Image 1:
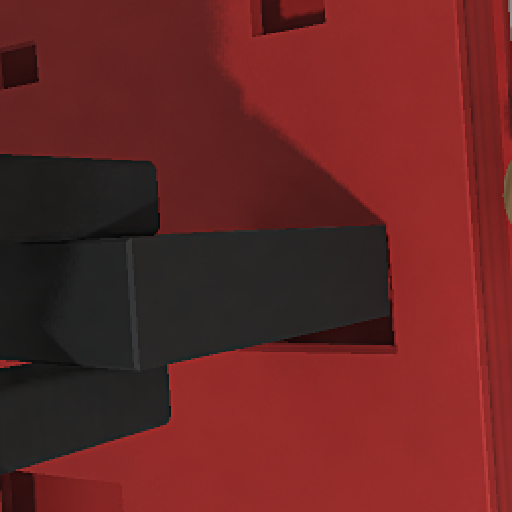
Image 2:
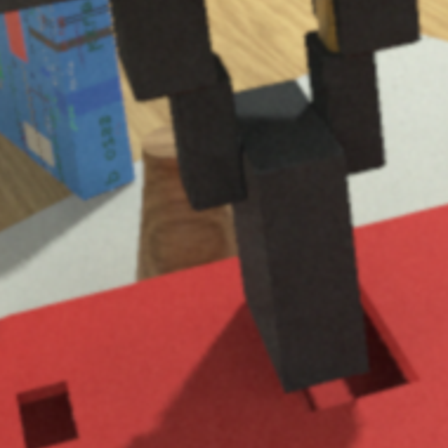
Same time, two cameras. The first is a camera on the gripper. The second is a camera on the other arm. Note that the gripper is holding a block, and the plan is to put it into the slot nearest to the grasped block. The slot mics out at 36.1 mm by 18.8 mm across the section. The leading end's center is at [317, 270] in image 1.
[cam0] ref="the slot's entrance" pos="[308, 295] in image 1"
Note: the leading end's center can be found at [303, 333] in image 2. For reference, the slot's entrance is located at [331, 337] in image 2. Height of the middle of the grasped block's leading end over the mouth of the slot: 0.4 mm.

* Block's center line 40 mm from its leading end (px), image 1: [90, 298]
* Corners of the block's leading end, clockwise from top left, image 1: [251, 232], [385, 227], [389, 312], [256, 309]
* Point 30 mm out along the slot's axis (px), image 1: [154, 321]
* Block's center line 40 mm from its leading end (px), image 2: [280, 148]
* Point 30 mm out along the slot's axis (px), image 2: [316, 198]
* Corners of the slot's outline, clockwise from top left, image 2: [260, 300], [348, 277], [410, 378], [311, 406]
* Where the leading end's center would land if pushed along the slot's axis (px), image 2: [303, 335]
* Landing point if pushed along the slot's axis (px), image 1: [319, 270]

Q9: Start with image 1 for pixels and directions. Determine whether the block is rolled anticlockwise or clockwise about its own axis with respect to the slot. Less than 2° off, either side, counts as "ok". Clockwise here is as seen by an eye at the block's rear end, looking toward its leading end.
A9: ok

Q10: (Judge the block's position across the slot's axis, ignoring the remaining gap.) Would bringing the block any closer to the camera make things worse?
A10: Yes

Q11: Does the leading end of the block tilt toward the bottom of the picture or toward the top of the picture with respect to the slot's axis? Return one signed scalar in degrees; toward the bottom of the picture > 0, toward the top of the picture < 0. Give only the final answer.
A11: 0.5

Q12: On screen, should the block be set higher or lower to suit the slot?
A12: lower

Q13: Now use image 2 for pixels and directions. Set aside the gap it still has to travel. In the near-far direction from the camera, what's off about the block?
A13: It's too far from the camera.

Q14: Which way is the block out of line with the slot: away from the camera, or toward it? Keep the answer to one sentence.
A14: It is out of line away from the camera.
